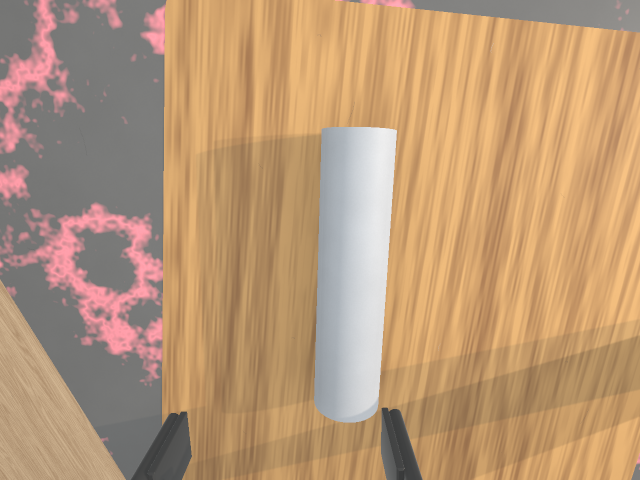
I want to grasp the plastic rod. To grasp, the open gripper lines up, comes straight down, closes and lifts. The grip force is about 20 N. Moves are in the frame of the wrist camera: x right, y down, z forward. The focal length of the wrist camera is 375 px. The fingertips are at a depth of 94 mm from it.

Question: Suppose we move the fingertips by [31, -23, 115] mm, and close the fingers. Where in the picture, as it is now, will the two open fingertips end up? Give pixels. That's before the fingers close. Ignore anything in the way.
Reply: [316, 285] and [402, 284]

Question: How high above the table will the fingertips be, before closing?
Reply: 33 mm

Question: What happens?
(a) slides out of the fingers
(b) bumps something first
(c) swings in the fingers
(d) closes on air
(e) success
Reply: a

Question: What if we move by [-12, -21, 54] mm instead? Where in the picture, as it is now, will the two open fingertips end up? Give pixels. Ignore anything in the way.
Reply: [206, 309] and [327, 307]
